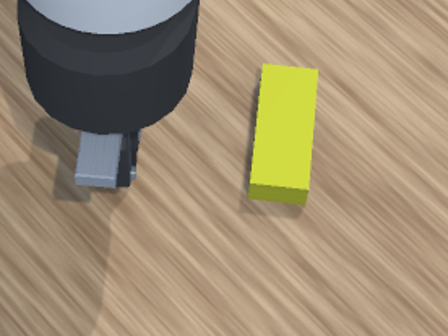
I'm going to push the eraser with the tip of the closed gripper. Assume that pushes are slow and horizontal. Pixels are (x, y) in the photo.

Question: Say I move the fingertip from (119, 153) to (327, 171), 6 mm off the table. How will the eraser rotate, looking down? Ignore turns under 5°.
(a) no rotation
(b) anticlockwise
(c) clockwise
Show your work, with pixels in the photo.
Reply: In the photo, it goes mostly right.
The center of mass is at (283, 133).
The push's line passes below the center of mass.
Pushing right, below the center of mass, turns it counterclockwise.
Answer: b
